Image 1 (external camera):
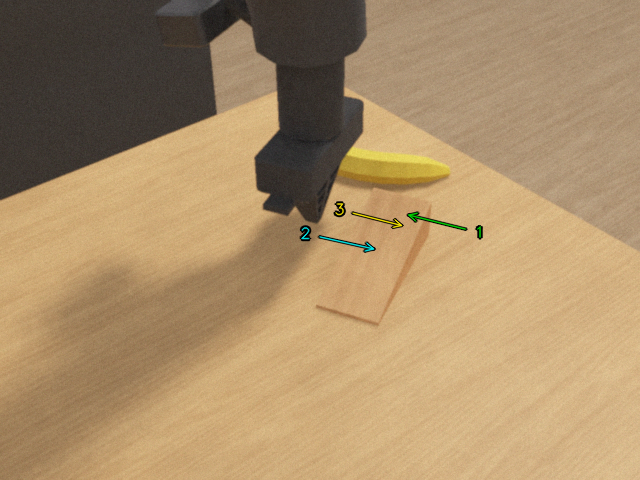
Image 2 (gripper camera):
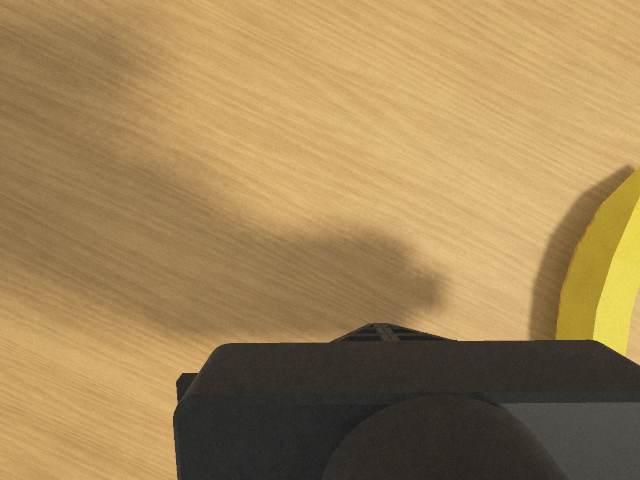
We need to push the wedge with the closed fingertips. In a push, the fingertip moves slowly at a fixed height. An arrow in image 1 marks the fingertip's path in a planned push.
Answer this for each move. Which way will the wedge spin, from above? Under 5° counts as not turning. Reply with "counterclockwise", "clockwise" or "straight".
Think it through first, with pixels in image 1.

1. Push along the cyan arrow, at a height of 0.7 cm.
Center of mass: (383, 246)
Path: (319, 236) to (373, 248)
Looking along the push, its line passes 0.1 cm right of the center of mass.
That leaves almost no lever to turn it.
Answer: straight
